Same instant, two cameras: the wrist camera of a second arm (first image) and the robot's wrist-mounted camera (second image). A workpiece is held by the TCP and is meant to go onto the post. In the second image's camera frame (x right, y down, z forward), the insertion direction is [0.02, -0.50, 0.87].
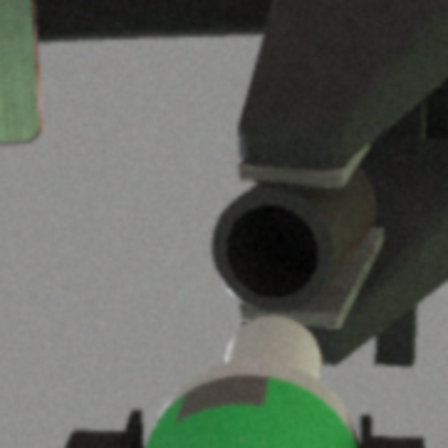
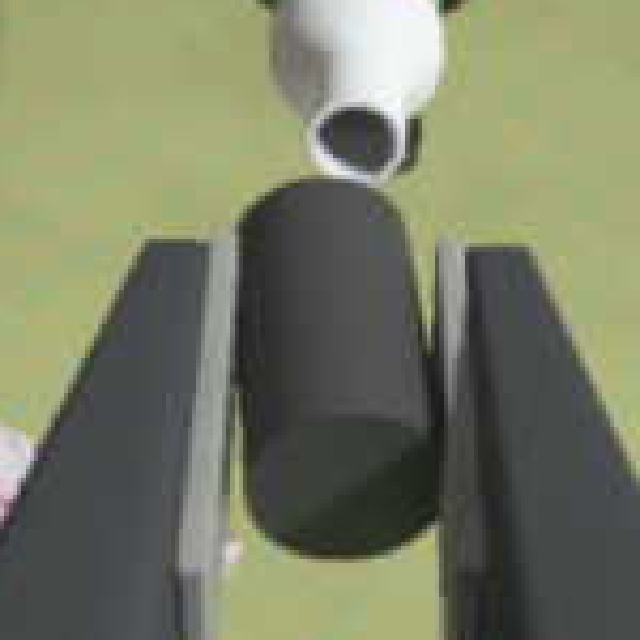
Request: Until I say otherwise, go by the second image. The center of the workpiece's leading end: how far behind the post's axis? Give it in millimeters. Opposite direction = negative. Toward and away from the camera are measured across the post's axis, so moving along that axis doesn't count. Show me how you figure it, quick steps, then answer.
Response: The second image: leading end at (319, 247), post at (355, 143)
The first image: leading end at (271, 252), post at (273, 359)
Let g be the gap along the axis, d the offset away from the second image's camera, and s the offset to the right in the second image
s ≈ -3.2 mm
In the second image it looks 9.2 mm out along the axis: 0.42 g + 0.91 d + 0.02 s = 9.2
In the first image it looks -2.7 mm across the axis (right is positive): 0.98 d + 0.17 s = -2.7
Solving: g = 26.8 mm, d = -2.2 mm
Answer: -2.2
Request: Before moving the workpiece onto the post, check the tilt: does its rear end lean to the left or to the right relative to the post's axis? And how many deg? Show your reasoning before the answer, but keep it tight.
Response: Leading end at (319, 247)
30 mm back along its center line: (347, 485)
If it were straight, that would be at (312, 434)
The difference has a component of 36.1 px to the right
At about 13.17 px/mm, that's 36.1 / 13.17 = 2.7 mm
Its rear end leans asin(2.7 / 30) = 5° that way, so its leading end points to the left
Answer: 5 degrees right
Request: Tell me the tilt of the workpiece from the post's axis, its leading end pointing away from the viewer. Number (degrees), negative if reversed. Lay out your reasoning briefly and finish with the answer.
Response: If it were straight, the workpiece would be seen about 28° from end-on
It's seen about 38° from end-on
Its rear end leans 38 - 28 = 10° away from the viewer, so its leading end points toward the viewer
Answer: -10
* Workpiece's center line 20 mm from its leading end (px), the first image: (306, 219)
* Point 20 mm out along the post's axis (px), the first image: (285, 295)
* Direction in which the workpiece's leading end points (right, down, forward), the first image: [-0.20, 0.35, -0.91]
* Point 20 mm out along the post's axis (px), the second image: (355, 233)
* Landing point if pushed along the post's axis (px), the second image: (324, 123)
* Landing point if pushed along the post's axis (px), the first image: (253, 331)
